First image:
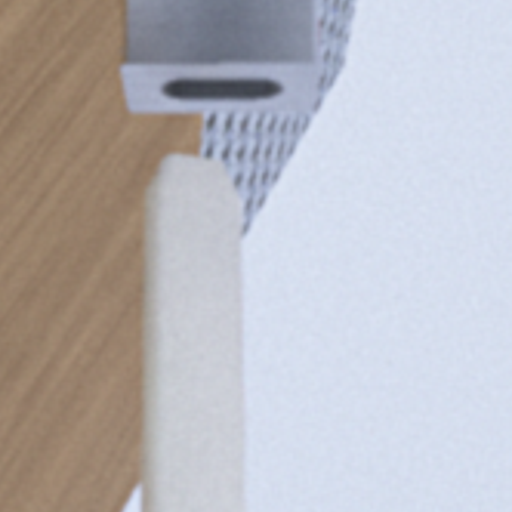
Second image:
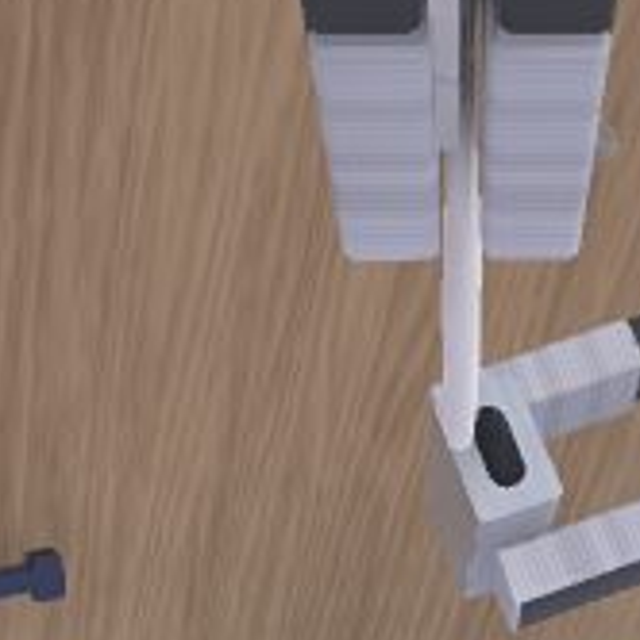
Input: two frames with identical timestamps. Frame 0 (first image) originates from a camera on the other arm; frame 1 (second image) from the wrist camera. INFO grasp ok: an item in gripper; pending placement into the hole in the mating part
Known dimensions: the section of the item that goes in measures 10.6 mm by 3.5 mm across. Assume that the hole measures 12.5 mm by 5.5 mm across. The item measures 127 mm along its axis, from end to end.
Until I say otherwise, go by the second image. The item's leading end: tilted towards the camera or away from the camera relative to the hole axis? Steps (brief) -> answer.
If it were straight, the item would be seen about 21° from end-on
It's seen about 20° from end-on
Its tail end leans 21 - 20 = 1° towards the camera, so its leading end points away from the camera
Final answer: away
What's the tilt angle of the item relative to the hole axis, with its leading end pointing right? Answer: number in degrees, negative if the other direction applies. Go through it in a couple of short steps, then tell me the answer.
Leading end at (462, 422)
50 mm back along its center line: (461, 261)
If it were straight, that would be at (487, 252)
The difference has a component of 23.8 px left
At about 9.53 px/mm, that's 23.8 / 9.53 = 2.5 mm
Its tail end leans asin(2.5 / 50) = 3° that way, so its leading end points right
Final answer: 3
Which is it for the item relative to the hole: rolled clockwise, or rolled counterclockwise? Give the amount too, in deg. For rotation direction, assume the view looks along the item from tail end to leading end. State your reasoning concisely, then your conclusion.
Across its leading end, its midline runs from (454, 421) to (470, 423)
Matched to the hole, that would run from (455, 424) to (470, 419)
So it's rolled about 27° clockwise
Final answer: clockwise, 27°
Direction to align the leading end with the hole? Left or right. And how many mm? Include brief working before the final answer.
Leading end at (462, 422), hole at (497, 446)
Gap along the axis ≈ 5.9 mm
Pushed straight in, it lands at (460, 437)
Its miss has a component of 37.9 px left
Scale that way ≈ 7.23 px/mm
Offset = 37.9 / 7.23 = 5.2 mm
Final answer: right, 5.2 mm
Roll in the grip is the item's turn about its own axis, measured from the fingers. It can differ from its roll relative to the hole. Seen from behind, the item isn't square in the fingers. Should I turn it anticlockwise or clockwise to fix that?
anticlockwise
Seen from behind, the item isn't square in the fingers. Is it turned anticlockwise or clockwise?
clockwise
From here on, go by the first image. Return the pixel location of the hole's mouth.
(221, 89)
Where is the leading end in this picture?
(193, 159)
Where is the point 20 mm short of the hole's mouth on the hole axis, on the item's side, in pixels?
(223, 283)
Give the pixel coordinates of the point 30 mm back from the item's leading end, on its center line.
(194, 463)
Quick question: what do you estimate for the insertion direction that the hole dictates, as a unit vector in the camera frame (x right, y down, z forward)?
[-0.02, -0.93, 0.37]
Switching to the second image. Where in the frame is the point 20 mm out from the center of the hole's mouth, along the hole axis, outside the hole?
(508, 392)
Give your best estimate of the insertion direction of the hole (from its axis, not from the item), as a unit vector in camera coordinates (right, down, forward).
[-0.08, 0.36, 0.93]
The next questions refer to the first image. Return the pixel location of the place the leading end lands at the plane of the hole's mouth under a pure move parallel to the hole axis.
(193, 105)
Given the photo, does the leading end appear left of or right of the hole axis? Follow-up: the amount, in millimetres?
left, 2.9 mm
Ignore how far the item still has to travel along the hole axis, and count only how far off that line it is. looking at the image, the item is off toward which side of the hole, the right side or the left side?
the left side
